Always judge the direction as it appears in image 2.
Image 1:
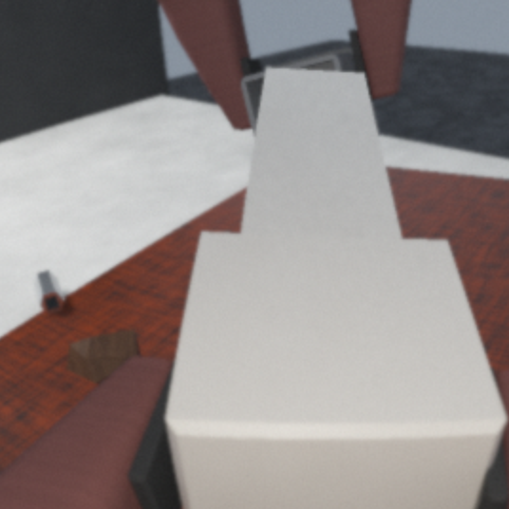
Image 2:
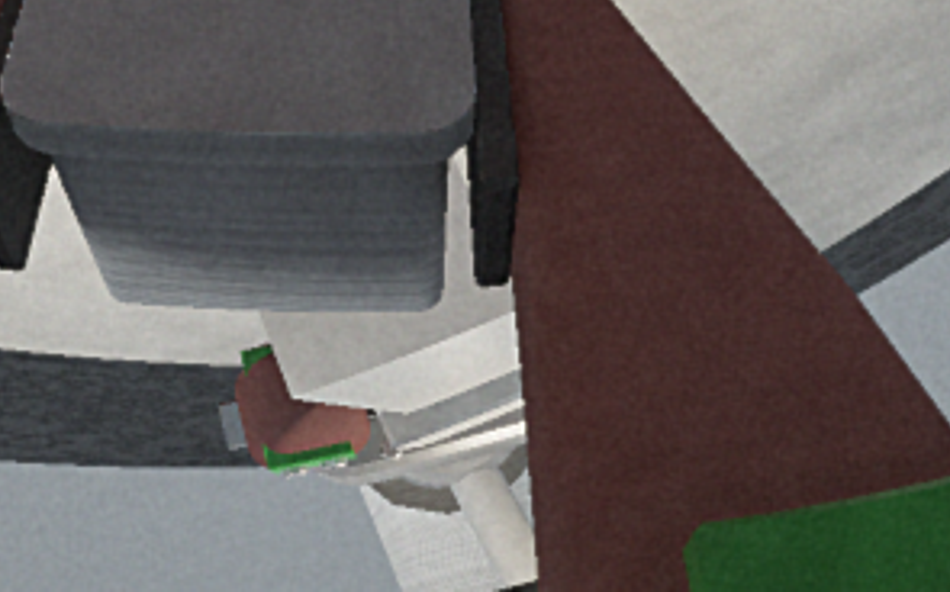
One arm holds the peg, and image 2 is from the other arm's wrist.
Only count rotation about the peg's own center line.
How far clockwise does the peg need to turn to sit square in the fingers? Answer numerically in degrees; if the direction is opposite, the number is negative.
7
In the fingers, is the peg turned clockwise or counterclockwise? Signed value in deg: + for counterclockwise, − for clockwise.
7
